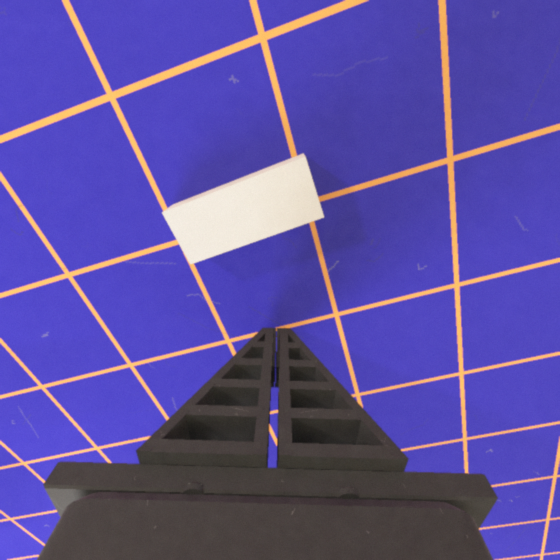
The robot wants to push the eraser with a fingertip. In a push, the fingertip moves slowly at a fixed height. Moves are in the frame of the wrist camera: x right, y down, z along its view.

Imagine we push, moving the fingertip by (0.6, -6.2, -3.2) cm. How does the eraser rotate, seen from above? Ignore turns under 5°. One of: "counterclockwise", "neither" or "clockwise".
counterclockwise

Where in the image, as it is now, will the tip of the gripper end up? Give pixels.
(293, 169)

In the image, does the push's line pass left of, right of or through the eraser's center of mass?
Right of it

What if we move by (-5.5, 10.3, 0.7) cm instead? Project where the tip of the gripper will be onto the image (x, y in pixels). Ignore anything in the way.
(156, 559)

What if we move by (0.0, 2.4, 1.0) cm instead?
(276, 386)

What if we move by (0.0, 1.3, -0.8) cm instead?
(276, 374)

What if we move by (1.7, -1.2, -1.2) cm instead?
(319, 312)
